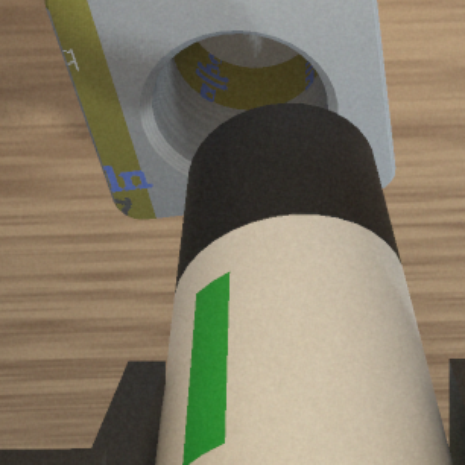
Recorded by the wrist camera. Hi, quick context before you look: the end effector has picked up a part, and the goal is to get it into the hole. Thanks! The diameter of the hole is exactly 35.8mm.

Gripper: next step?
Tilt the part's tail end 5° left, pivoting on its tip. Move the part 9.1 mm left and 1.3 mm away from the camera. Then guide it straight in.
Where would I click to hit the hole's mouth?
(239, 114)
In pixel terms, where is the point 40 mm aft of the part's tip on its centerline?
(301, 436)
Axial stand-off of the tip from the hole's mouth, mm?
17.0 mm
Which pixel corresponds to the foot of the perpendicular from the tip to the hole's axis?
(230, 179)
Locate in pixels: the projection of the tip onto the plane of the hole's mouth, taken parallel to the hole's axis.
(285, 112)
